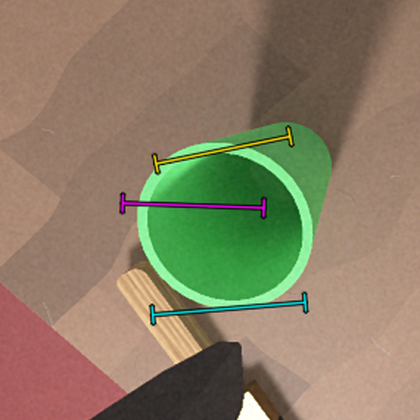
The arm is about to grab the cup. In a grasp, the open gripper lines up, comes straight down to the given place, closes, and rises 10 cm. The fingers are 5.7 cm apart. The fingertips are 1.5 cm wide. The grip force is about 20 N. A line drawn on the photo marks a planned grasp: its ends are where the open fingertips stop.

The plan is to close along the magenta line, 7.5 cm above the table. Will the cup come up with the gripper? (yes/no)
yes
